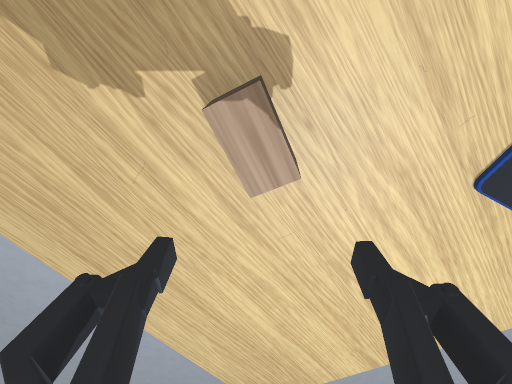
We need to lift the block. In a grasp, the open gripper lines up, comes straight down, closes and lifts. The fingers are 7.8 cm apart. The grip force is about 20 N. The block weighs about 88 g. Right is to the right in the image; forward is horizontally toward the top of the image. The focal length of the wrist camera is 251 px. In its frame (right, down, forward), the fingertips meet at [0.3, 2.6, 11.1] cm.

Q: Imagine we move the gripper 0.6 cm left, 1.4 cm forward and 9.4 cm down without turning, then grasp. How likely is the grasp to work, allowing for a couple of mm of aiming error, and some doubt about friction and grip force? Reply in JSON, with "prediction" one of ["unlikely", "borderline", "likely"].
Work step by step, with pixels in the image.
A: Open fingertips: [203, 146] and [309, 147]
Their height above the table: 4.3 cm
Way in: clear.
Between the pads: nothing. They close 0.2 cm short of it.
Answer: {"prediction": "unlikely"}

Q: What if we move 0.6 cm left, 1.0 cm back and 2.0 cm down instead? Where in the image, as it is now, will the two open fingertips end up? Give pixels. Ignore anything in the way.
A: [179, 235] and [326, 239]

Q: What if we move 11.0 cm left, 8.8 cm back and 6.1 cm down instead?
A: [85, 274] and [176, 276]

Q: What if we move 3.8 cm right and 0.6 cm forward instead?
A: [261, 239] and [448, 243]

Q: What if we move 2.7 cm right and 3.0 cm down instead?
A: [241, 212] and [386, 214]

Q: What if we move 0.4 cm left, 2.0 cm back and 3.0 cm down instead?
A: [189, 239] and [322, 242]

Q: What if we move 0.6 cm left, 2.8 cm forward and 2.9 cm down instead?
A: [172, 164] and [332, 166]

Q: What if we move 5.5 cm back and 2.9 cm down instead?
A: [202, 281] and [322, 284]

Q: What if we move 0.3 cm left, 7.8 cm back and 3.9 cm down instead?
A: [204, 292] and [311, 295]
